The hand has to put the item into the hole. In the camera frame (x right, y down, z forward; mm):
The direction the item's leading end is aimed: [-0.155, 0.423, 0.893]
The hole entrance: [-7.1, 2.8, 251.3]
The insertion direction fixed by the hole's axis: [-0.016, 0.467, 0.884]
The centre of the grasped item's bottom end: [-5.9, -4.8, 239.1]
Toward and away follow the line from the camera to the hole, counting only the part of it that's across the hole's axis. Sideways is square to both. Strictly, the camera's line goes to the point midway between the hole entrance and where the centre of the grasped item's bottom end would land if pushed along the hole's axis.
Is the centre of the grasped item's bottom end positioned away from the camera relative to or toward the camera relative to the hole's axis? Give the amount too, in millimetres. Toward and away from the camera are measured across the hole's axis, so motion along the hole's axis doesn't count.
Away, 1 mm
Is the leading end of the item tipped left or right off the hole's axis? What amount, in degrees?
Left, 8°
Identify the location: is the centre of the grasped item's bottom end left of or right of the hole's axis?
Right
